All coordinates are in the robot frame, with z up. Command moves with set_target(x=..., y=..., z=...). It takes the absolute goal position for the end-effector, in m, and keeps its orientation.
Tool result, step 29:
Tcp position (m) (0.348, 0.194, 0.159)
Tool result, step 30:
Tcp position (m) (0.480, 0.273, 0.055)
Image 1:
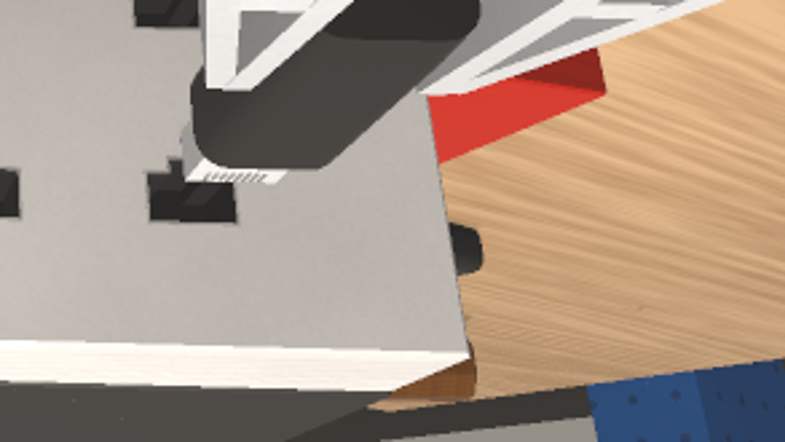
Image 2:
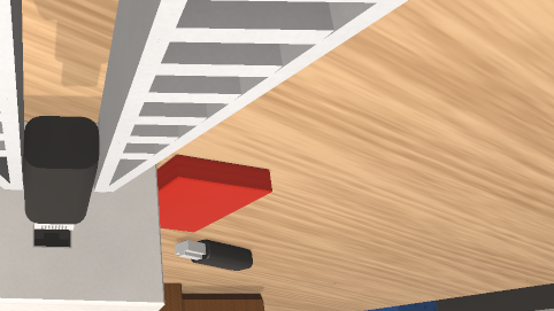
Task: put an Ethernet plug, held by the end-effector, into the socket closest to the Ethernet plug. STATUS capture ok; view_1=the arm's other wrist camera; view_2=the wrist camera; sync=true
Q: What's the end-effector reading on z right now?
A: 0.055 m
